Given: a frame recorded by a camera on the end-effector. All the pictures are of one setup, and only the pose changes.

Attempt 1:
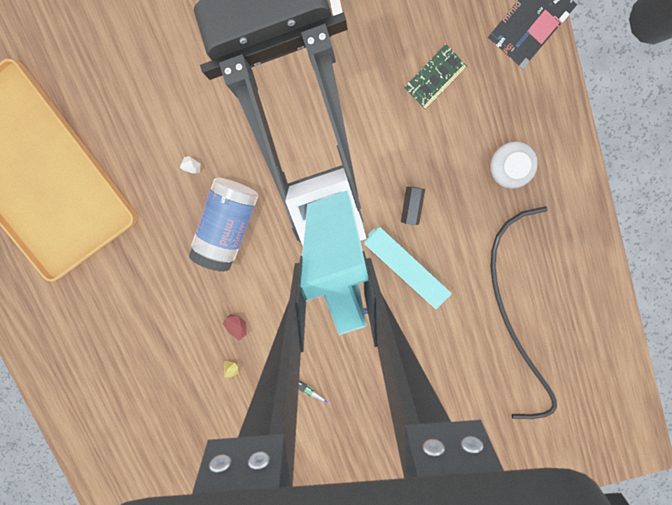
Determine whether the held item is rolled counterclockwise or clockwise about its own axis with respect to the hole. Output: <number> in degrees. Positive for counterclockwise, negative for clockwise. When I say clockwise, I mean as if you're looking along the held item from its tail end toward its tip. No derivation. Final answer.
+1
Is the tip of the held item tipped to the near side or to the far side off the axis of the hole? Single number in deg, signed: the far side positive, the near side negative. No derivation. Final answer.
0
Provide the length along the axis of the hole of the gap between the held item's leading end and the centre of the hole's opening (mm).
6.8 mm

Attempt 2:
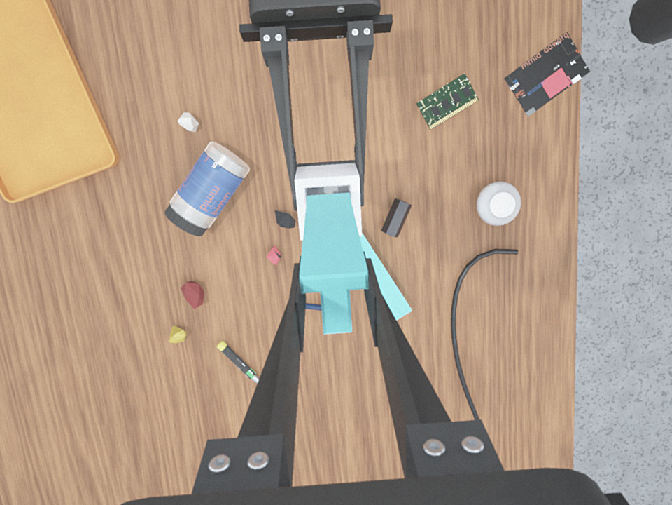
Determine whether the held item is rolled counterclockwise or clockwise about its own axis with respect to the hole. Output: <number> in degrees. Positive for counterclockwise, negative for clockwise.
0
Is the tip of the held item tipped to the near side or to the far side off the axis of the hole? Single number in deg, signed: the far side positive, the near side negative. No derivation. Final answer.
0
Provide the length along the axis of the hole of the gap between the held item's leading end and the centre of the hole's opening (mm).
12.0 mm
